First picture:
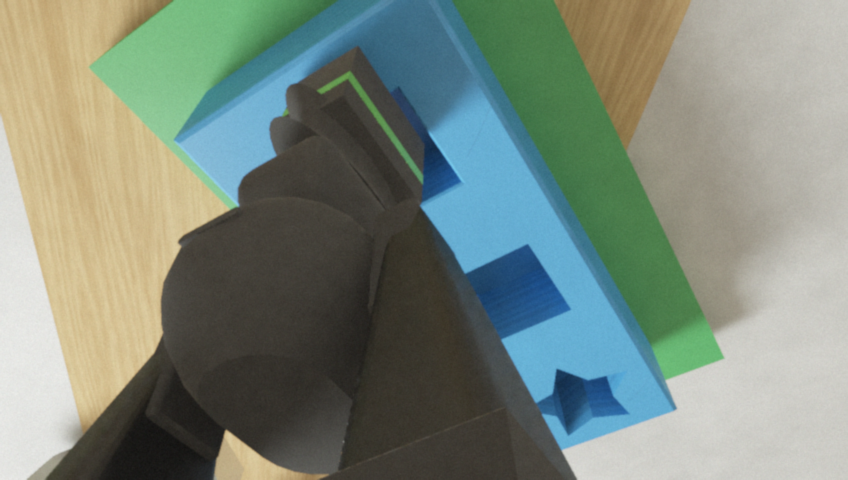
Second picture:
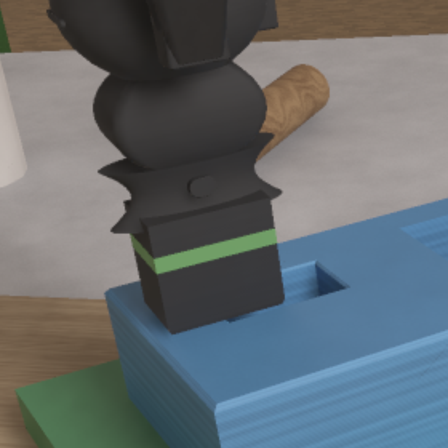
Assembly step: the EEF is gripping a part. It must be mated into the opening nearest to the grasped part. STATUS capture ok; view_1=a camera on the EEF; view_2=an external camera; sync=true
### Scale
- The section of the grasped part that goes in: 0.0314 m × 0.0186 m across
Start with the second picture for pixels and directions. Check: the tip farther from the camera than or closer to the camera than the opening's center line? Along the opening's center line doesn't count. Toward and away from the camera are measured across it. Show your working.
The second picture: tip at [215, 305], opening at [273, 290]
The first picture: tip at [363, 111], opening at [399, 156]
Let g be the gap along the axis, d the offset away from the second picture's camera, and s the offset to the right in the second picture
s ≈ -15.5 mm
In the second picture it looks -2.0 mm out along the axis: 0.91 g + 0.42 d + 0.01 s = -2.0
In the first picture it looks -10.0 mm across the axis (right is positive): 0.96 d + 0.29 s = -10.0
Solving: g = 0.6 mm, d = -5.7 mm
Answer: closer
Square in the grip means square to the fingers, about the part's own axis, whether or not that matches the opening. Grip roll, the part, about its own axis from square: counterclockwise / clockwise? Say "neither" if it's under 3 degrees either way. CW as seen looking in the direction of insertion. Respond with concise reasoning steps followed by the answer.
Across its tip, its midline runs from [160, 321] to [269, 291]
Square in the fingers, that would run from [160, 321] to [269, 291]
So it's rolled about 0°
Answer: neither
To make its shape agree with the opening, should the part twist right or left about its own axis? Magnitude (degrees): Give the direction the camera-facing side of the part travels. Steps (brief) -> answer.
Across its tip, its midline runs from [160, 321] to [269, 291]
Matched to the opening, that would run from [160, 321] to [268, 290]
So it's rolled about 1° left
Answer: right, 1 degree
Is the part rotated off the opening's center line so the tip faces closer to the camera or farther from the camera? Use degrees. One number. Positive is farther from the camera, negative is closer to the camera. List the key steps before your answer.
If it were straight, the part would be seen about 65° from end-on
It's seen about 63° from end-on
Its back end leans 65 - 63 = 2° closer to the camera, so its tip points farther from the camera
Answer: +2
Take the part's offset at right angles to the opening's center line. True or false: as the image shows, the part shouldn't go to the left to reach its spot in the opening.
True
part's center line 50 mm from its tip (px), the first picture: [337, 224]
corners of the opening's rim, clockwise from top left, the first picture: [333, 128], [397, 89], [462, 182], [401, 214]
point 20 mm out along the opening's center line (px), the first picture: [398, 195]
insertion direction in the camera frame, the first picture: [-0.01, -0.60, 0.80]
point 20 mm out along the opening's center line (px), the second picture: [262, 220]
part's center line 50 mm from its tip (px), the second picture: [183, 121]
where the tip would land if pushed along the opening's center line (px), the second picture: [216, 307]
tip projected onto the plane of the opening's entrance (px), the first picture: [363, 110]
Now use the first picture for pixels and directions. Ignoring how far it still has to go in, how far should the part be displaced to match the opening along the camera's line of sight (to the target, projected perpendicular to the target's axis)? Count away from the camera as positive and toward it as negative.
+12.5 mm
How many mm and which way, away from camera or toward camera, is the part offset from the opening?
12.5 mm toward the camera.
